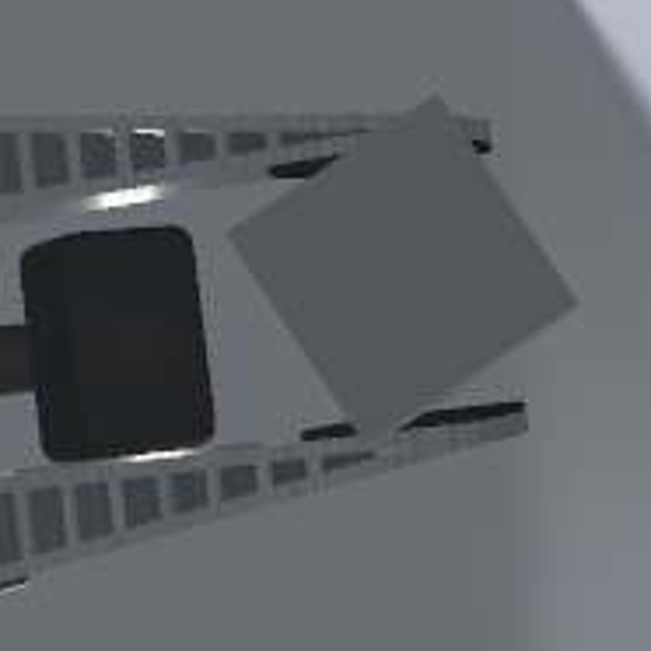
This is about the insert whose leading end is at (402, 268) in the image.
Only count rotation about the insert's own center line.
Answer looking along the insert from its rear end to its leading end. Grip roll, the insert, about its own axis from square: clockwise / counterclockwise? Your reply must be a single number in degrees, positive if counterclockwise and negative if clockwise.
-26

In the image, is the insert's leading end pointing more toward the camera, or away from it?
toward
